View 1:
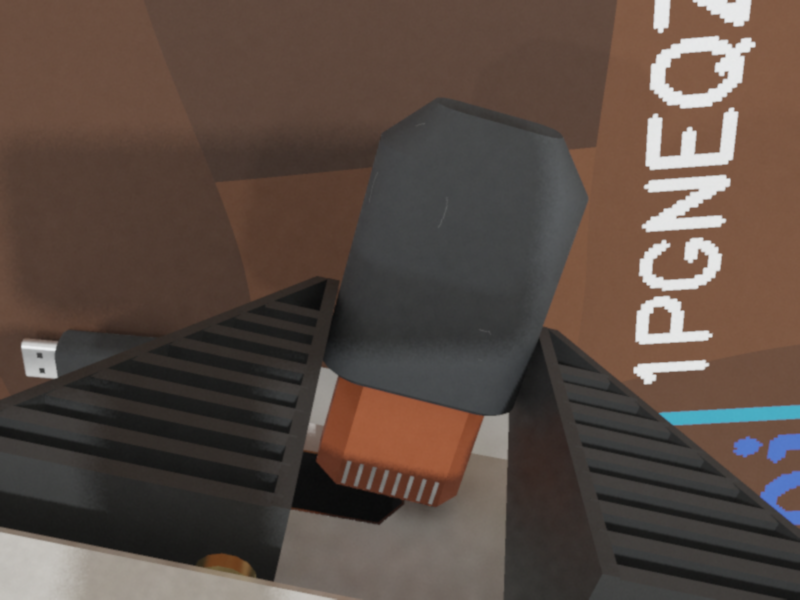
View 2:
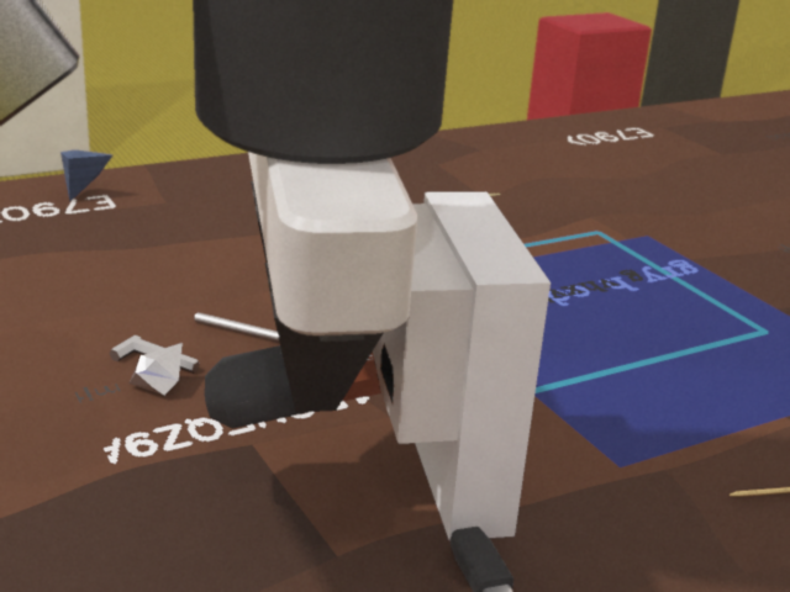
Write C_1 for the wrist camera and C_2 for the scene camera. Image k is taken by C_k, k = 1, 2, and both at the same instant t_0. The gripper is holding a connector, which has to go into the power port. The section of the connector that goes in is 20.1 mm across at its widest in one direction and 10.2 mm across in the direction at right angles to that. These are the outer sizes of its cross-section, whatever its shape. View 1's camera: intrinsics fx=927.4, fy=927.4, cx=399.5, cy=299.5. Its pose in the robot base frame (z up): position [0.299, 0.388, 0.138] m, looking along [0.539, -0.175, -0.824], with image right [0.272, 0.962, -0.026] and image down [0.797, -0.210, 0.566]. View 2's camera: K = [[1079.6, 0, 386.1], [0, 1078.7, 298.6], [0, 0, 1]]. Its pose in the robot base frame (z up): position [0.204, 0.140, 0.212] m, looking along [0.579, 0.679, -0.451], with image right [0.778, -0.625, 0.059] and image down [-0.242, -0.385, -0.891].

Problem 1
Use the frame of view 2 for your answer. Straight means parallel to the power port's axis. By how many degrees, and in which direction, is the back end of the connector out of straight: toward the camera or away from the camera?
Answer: 9°, away from the camera

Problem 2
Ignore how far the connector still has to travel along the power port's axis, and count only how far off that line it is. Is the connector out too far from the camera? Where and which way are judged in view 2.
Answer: Yes

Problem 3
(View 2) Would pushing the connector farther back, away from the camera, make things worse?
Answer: Yes

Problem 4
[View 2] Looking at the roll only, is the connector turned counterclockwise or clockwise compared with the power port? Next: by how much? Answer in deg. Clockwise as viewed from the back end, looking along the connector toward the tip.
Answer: clockwise, 2 deg
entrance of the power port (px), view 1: (329, 484)
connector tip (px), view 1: (386, 475)
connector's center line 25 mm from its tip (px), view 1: (436, 316)
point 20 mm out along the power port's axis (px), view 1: (357, 375)
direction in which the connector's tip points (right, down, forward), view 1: [-0.27, 0.90, 0.35]
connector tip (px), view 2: (374, 361)
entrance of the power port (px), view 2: (387, 371)
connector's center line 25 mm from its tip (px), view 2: (294, 378)
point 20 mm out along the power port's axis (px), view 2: (321, 373)
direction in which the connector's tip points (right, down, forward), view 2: [0.98, -0.20, 0.04]
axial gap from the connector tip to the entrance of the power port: 2.6 mm
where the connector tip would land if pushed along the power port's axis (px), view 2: (382, 361)
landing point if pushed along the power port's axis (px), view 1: (382, 488)
